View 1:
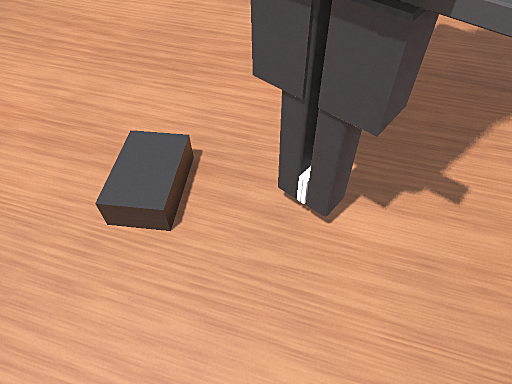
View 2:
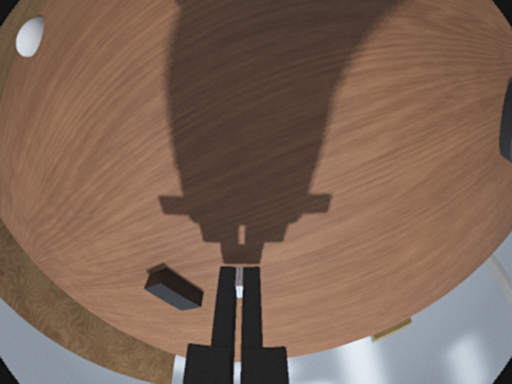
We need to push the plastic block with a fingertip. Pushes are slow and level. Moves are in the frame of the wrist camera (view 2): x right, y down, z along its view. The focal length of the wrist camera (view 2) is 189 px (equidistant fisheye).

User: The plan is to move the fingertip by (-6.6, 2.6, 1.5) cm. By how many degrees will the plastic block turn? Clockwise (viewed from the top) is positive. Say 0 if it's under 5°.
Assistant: -46
